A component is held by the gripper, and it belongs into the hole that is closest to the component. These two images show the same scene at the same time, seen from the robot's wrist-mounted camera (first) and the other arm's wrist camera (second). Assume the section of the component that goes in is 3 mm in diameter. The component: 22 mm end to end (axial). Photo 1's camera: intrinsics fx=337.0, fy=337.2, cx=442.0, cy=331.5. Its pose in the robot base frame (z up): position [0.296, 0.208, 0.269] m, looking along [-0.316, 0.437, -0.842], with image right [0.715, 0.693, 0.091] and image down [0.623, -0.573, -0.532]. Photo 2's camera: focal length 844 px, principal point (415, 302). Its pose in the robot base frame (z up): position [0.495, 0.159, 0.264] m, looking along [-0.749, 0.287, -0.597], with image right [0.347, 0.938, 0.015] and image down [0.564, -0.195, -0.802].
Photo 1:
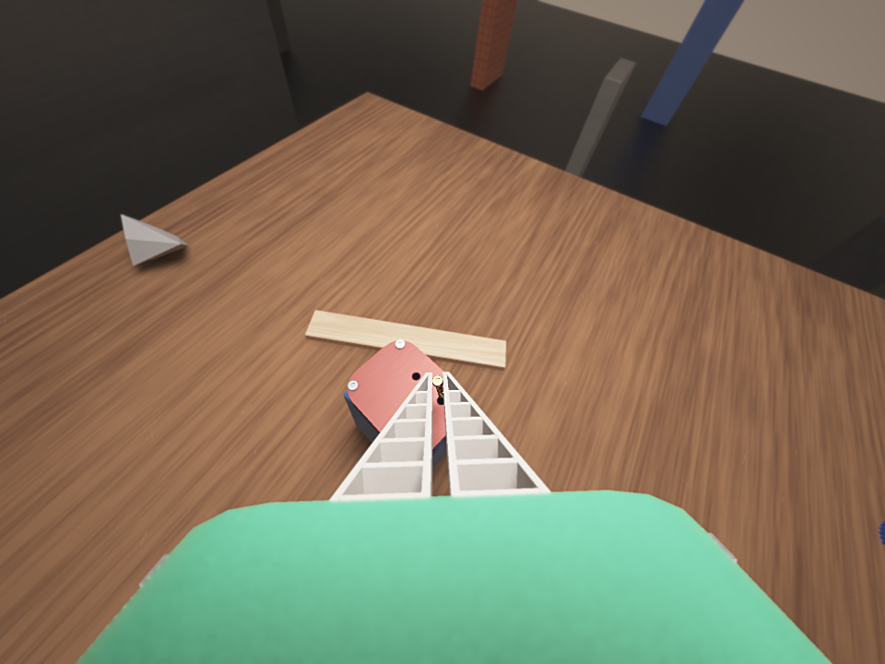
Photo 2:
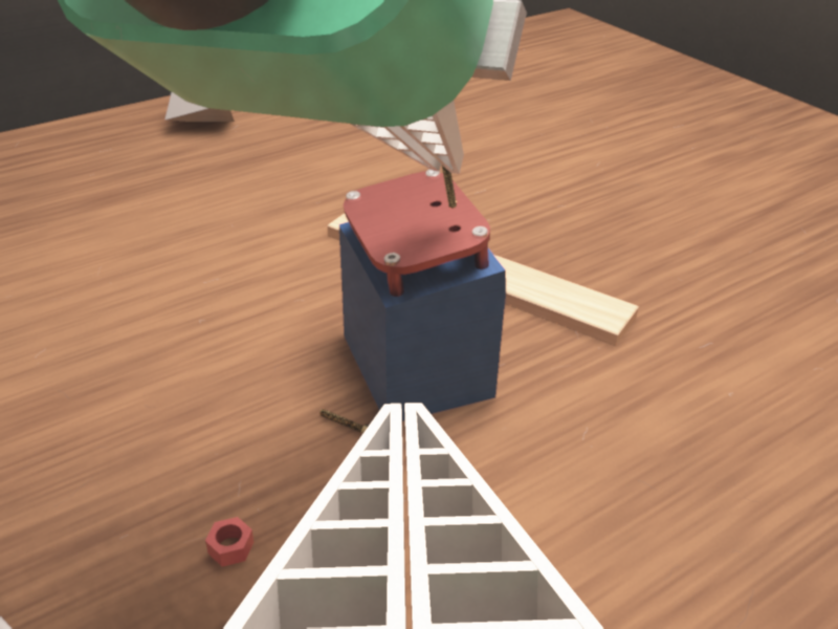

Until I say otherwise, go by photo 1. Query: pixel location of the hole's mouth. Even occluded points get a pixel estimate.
(441, 400)
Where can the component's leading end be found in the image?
(441, 395)
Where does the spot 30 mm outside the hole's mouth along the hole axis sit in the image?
(441, 380)
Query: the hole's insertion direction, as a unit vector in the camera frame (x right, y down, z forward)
[0.00, 0.46, 0.89]
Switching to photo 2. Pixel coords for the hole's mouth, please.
(454, 228)
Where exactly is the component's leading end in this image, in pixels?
(452, 206)
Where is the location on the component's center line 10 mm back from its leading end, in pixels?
(448, 180)
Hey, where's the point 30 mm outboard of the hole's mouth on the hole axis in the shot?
(447, 152)
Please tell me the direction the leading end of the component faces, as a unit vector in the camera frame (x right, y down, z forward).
[0.17, 0.78, 0.60]
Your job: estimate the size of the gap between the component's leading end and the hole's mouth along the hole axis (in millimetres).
9.1 mm
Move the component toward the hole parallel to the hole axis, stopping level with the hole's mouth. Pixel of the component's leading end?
(454, 228)
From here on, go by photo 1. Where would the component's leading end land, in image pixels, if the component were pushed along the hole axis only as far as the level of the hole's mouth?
(441, 400)
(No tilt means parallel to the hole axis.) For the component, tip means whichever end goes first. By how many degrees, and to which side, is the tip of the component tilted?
4° to the right
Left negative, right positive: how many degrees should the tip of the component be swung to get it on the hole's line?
-4°
